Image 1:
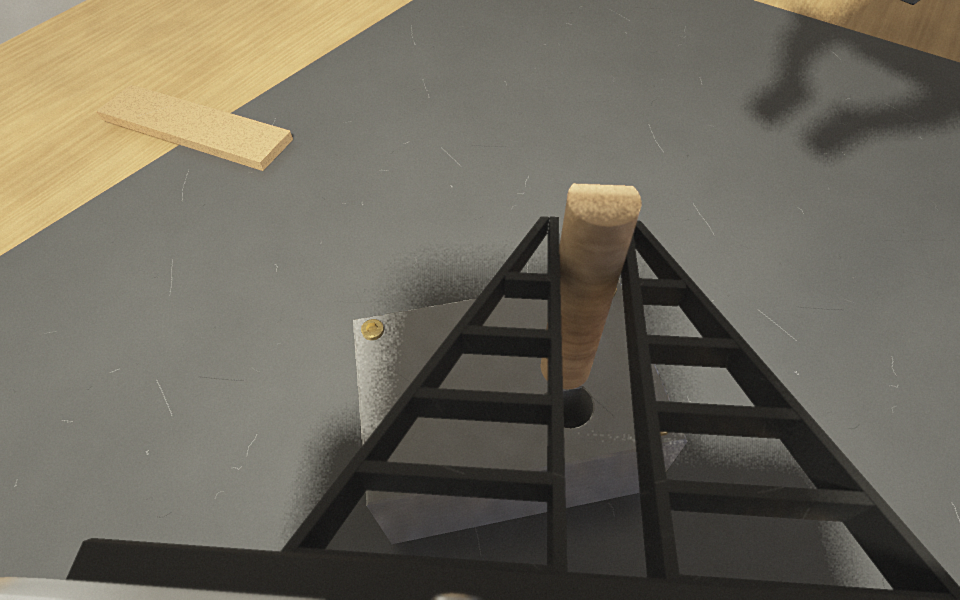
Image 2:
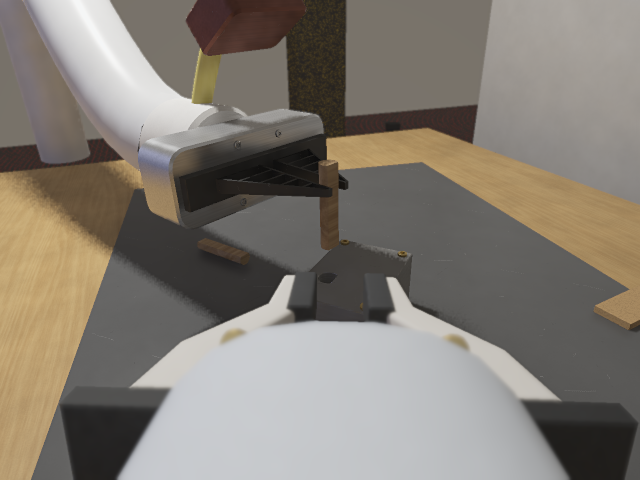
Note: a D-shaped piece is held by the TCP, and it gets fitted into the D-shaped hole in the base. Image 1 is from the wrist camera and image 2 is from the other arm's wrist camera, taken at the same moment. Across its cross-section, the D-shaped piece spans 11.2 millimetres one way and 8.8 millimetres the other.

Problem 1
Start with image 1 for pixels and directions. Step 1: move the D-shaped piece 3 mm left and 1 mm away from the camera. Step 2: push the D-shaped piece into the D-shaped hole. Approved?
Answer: No. That move goes the wrong way. Twist the D-shaped piece 15 degrees counterclockwise, as seen from its rear end. Shift the D-shaped piece 3 mm right and 1 mm away from the camera. Then guide it straight in.
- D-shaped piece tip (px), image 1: (565, 367)
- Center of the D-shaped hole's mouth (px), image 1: (568, 404)
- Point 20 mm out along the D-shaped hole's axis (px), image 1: (576, 366)
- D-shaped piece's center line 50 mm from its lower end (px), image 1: (601, 209)
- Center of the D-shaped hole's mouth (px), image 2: (328, 277)
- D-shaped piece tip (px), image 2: (330, 245)
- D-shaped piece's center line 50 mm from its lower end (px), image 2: (328, 166)
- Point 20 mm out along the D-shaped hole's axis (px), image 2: (328, 249)
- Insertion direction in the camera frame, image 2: [0.02, 0.90, 0.44]
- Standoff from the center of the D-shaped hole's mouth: 21 mm
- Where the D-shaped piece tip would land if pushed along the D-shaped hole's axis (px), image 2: (330, 275)
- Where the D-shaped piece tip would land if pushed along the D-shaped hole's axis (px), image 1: (557, 406)
